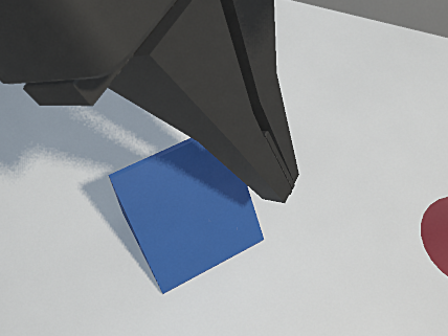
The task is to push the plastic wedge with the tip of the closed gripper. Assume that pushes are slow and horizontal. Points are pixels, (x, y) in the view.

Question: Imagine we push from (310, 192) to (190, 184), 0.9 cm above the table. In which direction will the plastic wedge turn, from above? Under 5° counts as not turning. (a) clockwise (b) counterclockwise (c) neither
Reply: b

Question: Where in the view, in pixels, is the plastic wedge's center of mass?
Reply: (186, 204)

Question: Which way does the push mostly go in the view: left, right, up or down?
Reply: left
